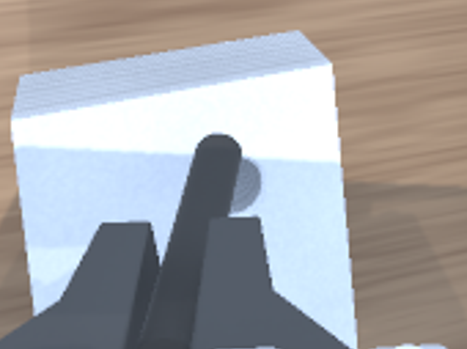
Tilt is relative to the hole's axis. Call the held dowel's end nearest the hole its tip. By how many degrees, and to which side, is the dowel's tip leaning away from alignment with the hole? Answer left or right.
20 degrees, right
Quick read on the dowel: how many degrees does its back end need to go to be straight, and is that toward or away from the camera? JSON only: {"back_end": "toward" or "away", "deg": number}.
{"back_end": "toward", "deg": 9}
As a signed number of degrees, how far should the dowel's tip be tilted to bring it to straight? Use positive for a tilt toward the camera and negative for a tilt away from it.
-9°
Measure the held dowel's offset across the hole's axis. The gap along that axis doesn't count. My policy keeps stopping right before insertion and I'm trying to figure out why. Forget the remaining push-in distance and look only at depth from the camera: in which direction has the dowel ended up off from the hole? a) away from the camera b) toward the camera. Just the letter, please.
b
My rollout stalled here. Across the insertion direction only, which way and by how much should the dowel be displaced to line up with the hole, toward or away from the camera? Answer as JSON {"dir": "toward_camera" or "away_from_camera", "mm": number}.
{"dir": "away_from_camera", "mm": 7}
